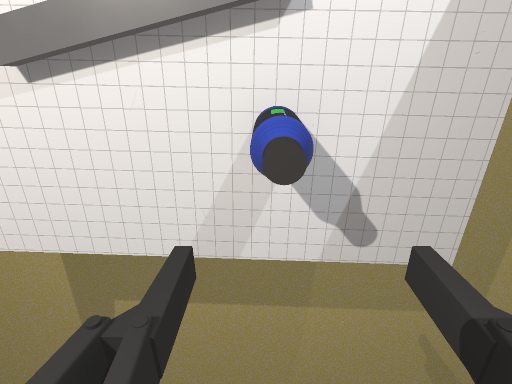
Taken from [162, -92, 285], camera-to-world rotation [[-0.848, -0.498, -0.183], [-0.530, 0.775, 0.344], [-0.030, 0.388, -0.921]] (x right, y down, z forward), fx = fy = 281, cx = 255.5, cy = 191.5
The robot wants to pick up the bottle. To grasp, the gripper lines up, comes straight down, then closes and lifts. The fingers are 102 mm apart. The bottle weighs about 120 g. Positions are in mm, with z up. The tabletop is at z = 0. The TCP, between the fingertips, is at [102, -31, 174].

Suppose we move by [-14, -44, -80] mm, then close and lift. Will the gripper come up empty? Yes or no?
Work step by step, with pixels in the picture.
Open fingertips: [266, 157] and [413, 156]
Their height above the table: 93 mm
Way in: a finger hits the bottle at [265, 152].
Answer: Yes
